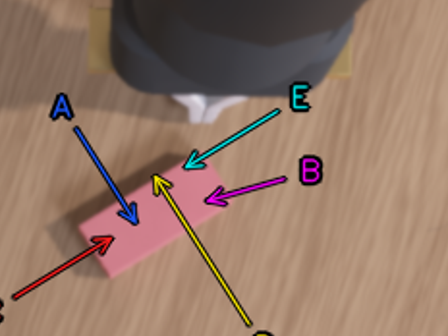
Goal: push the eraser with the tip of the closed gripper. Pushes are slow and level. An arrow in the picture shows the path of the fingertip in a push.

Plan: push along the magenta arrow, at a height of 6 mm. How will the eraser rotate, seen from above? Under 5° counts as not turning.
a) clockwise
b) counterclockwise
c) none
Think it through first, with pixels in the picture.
The push goes from (284, 179) to (208, 200).
In the picture, it goes mostly left.
The center of mass is at (155, 215).
The push's line passes through the center of mass.
Pushing left, through the center of mass, slides it with almost no turn.
Answer: c
